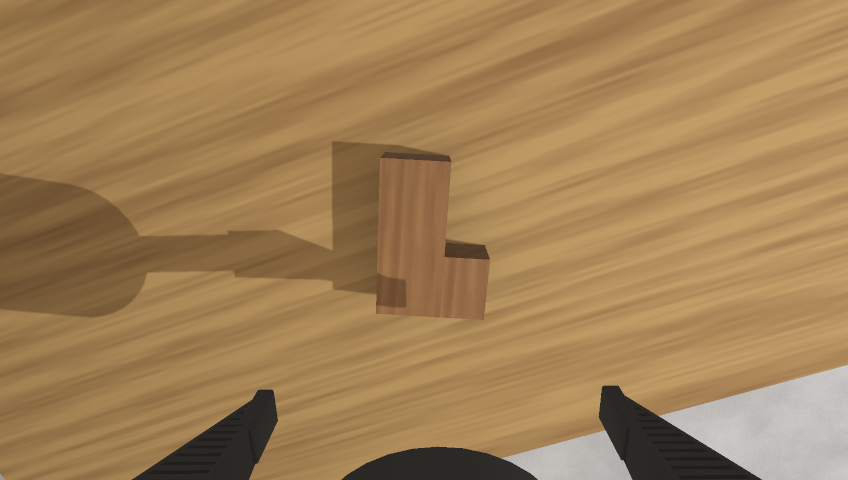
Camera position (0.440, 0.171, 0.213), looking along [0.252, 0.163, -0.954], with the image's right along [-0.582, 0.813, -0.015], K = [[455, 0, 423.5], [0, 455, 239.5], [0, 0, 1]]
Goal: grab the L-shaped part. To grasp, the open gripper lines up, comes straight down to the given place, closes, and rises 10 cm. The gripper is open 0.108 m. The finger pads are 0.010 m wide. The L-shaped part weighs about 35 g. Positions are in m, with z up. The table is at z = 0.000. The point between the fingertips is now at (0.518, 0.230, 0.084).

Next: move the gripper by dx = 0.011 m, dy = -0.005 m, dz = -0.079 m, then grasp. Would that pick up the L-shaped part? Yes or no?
No

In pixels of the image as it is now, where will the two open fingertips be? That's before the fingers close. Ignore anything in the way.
(307, 315) and (521, 312)

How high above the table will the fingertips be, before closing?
0.006 m

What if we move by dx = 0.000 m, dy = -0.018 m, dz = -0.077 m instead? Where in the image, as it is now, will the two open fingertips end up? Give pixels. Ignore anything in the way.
(295, 286) and (516, 282)

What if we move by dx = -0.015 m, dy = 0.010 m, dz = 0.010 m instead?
(318, 410) and (670, 406)

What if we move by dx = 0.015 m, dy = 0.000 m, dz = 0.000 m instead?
(255, 433) and (570, 430)
